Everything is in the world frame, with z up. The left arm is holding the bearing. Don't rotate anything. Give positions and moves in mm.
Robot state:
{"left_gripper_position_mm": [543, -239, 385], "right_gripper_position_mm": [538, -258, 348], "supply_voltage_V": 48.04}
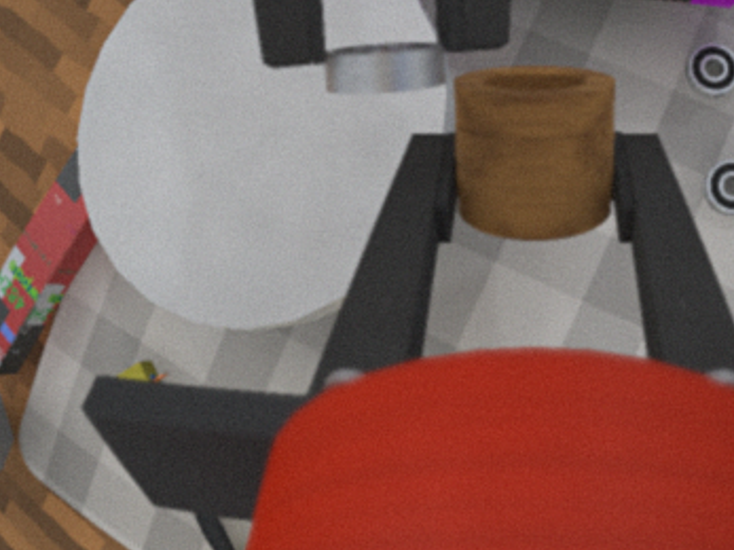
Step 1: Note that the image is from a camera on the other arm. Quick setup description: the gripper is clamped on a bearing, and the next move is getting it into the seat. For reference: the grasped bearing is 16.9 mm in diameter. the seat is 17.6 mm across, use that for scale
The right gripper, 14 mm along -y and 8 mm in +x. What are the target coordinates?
[546, -272, 348]
